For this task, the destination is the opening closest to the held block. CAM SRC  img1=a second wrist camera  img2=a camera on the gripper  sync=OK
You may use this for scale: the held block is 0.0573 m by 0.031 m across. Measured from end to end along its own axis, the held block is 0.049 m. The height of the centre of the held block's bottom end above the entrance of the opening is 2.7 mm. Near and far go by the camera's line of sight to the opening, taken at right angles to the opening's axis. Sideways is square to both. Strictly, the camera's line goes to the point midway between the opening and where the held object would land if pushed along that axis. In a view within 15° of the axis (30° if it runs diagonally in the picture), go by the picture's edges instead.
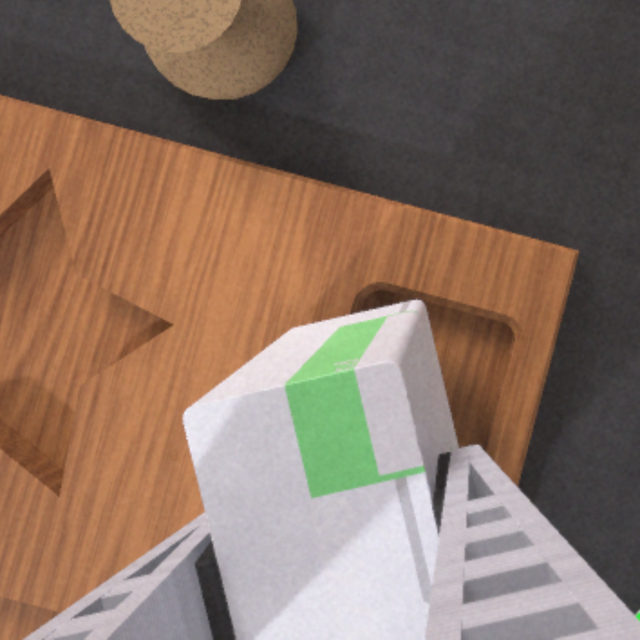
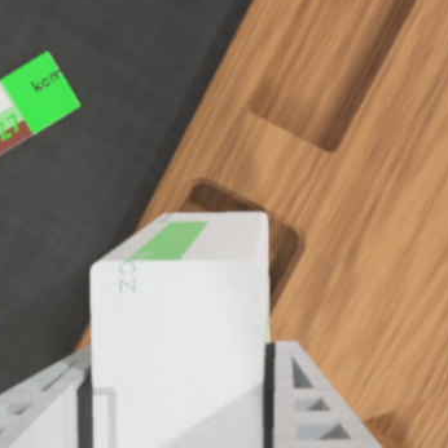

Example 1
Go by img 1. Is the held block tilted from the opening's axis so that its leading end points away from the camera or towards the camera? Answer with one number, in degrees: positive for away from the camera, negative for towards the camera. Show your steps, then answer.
Leading end at [384, 440]
30 mm back along its center line: [360, 512]
If it were straight, that would be at [364, 504]
The difference has a component of 9.0 px away from the camera
At about 5.99 px/mm, that's 9.0 / 5.99 = 1.5 mm
Its back end leans asin(1.5 / 30) = 3° that way, so its leading end points towards the camera
Final answer: -3

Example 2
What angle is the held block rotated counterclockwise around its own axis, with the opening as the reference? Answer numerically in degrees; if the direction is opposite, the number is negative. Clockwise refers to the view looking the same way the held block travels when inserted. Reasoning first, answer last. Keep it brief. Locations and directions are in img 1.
Across its leading end, its midline runs from [315, 456] to [453, 424]
Matched to the opening, that would run from [316, 422] to [452, 459]
So it's rolled about 28° counterclockwise
Final answer: 28

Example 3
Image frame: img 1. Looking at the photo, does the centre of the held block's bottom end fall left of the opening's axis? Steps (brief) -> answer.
Leading end at [384, 440], opening at [407, 442]
Gap along the axis ≈ 2.7 mm
Pushed straight in, it lands at [386, 436]
Its miss has a component of 21.9 px left
Scale that way ≈ 4.48 px/mm
Offset = 21.9 / 4.48 = 4.9 mm
Final answer: yes
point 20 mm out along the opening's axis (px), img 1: [398, 479]
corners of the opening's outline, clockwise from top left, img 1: [366, 286], [520, 327], [448, 599], [292, 558]
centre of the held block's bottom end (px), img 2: [214, 311]
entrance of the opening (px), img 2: [201, 300]
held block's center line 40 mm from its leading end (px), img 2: [187, 389]
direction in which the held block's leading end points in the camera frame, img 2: [0.00, -0.02, 1.00]
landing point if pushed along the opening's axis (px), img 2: [216, 308]

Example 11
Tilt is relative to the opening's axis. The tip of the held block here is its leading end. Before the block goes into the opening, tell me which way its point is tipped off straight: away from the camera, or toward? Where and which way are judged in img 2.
Away

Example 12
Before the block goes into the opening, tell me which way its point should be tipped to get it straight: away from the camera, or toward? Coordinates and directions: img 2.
Toward

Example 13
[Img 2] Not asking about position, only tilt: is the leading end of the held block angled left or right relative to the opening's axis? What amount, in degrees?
left, 1 degree
